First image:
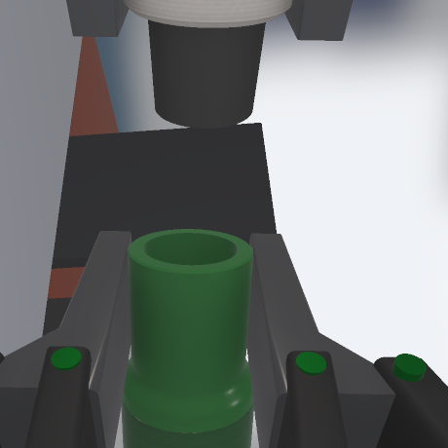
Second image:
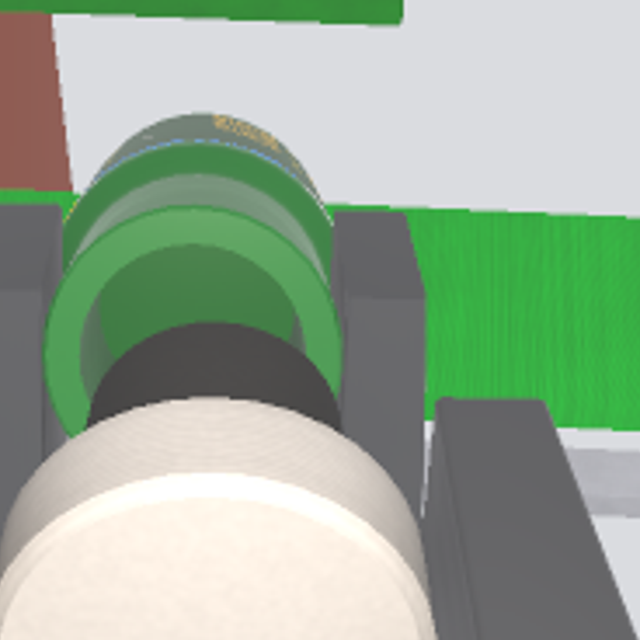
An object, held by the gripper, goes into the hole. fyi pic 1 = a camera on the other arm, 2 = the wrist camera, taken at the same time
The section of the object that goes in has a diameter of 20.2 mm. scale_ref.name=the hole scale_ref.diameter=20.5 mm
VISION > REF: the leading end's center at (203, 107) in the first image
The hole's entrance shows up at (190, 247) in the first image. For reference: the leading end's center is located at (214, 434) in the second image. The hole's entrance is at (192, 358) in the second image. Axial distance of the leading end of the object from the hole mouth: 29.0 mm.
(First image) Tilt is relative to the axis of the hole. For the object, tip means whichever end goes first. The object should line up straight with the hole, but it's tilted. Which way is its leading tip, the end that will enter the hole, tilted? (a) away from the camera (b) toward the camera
a

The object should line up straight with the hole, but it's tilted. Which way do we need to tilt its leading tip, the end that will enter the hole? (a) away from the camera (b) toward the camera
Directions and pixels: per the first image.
b
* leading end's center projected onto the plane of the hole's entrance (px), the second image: (215, 359)
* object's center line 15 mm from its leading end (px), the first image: (206, 22)

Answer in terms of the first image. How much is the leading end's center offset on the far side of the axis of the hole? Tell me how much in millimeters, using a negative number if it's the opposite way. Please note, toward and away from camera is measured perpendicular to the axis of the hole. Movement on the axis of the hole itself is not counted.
-0.1
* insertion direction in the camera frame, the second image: [-0.01, -0.31, 0.95]
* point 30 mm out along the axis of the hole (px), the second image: (185, 435)

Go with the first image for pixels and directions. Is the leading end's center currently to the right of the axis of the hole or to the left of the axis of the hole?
right

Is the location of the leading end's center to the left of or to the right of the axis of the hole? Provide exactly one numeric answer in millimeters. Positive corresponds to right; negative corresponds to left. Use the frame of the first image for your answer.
2.1
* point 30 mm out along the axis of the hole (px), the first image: (193, 101)
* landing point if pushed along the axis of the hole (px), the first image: (200, 247)
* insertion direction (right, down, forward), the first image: [-0.01, 0.92, 0.40]
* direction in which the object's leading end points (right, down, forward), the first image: [-0.01, 0.75, 0.67]

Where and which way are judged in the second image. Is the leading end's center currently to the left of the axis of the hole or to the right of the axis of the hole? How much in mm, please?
right, 2.1 mm

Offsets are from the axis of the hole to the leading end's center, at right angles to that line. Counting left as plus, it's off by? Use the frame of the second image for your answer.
-2.1 mm
